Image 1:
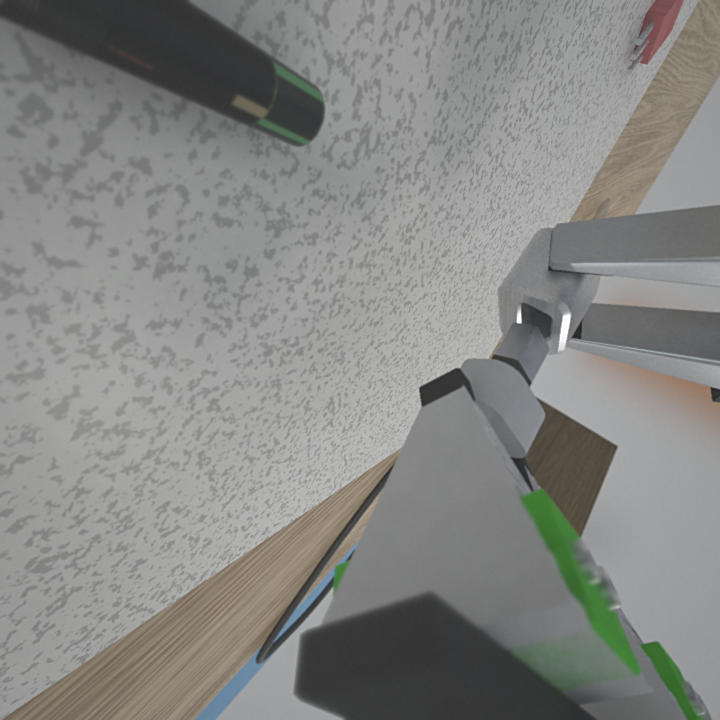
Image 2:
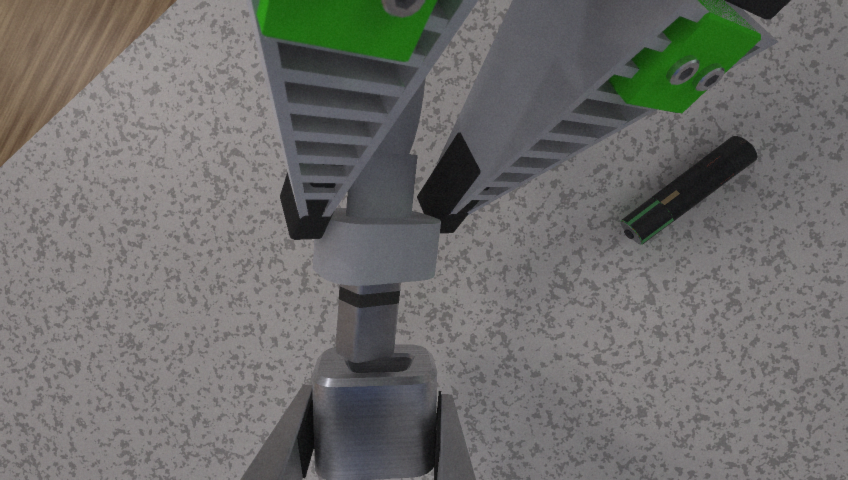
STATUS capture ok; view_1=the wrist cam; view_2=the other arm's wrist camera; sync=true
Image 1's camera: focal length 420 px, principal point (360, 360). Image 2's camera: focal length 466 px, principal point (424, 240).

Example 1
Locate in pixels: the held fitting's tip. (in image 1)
(532, 337)

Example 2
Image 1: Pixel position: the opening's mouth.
(534, 324)

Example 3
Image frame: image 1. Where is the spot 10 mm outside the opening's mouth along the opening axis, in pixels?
(519, 348)

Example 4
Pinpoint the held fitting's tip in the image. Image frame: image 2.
(367, 353)

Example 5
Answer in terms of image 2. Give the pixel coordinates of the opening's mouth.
(379, 362)

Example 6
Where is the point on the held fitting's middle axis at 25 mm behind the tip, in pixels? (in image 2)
(376, 258)

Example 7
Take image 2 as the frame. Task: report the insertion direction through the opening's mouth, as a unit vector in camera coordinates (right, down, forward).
[-0.01, 0.99, 0.17]

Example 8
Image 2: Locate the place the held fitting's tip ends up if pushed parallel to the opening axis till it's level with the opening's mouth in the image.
(367, 364)

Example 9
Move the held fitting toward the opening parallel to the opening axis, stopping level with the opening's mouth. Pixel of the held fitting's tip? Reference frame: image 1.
(537, 330)

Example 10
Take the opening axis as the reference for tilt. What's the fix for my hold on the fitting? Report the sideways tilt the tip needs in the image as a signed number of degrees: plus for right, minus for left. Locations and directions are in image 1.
2°

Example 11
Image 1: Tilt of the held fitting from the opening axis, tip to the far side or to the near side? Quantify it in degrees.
6 degrees to the far side

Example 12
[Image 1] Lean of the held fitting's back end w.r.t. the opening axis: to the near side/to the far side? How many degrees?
6 degrees to the near side

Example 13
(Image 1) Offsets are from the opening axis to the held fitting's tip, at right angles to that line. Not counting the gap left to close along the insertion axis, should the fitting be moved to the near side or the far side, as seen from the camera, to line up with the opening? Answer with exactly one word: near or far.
near

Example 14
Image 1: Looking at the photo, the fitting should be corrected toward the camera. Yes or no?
Yes

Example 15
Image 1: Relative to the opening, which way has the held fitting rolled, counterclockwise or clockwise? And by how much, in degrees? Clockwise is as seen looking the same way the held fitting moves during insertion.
27 degrees counterclockwise

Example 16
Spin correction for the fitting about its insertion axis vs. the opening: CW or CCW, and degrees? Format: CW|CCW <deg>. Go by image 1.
CW 27

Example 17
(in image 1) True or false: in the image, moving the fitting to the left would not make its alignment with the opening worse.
True

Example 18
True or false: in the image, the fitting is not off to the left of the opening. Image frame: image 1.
True

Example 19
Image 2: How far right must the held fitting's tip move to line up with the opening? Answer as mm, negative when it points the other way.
3.0

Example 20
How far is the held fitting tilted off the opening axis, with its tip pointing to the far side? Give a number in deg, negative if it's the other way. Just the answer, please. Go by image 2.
3

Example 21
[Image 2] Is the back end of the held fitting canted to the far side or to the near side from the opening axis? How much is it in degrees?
3 degrees to the near side
